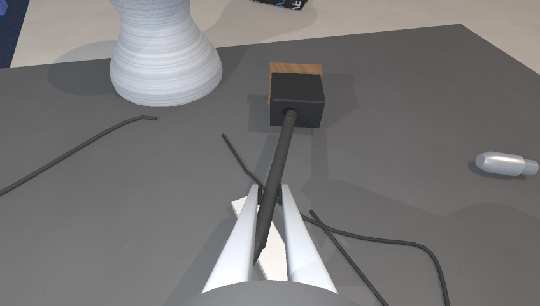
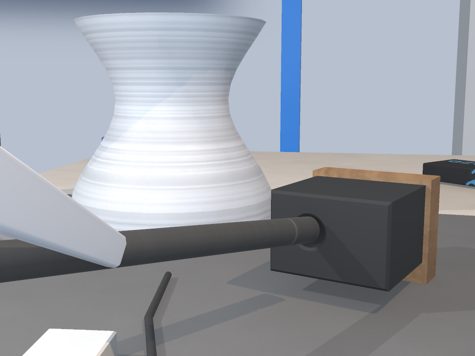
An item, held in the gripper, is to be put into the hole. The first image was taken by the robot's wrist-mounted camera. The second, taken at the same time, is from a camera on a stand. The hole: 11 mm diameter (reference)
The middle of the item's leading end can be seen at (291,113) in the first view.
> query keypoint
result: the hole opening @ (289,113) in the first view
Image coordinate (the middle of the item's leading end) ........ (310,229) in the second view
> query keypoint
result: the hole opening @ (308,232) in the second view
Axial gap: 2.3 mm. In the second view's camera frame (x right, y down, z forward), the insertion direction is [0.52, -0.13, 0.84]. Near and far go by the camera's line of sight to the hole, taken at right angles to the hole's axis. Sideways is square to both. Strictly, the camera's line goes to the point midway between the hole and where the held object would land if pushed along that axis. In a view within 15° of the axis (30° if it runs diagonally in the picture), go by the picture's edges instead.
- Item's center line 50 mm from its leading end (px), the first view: (281,153)
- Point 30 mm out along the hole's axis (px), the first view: (290,139)
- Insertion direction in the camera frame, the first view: [0.00, -0.74, 0.67]
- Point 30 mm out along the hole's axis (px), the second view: (264,252)
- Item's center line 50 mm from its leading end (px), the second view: (200,240)
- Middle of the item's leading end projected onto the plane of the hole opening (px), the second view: (313,228)
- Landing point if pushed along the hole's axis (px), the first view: (291,111)
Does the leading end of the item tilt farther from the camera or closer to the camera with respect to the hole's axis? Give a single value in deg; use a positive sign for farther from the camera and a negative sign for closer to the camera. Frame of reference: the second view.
-7
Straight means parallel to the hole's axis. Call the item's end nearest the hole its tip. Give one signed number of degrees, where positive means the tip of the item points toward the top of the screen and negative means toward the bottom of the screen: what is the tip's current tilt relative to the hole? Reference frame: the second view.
-11
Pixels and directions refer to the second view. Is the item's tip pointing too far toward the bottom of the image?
Yes
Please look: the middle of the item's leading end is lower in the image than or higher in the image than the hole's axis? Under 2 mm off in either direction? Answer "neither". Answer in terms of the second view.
neither
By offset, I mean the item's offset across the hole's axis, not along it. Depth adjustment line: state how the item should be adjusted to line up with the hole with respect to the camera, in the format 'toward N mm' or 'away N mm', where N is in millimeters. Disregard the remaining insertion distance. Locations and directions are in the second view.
away 2.4 mm
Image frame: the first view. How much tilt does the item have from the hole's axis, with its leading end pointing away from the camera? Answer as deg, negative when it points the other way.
8
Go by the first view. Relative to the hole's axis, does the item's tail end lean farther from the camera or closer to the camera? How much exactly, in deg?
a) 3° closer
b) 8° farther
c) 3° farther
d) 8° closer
d
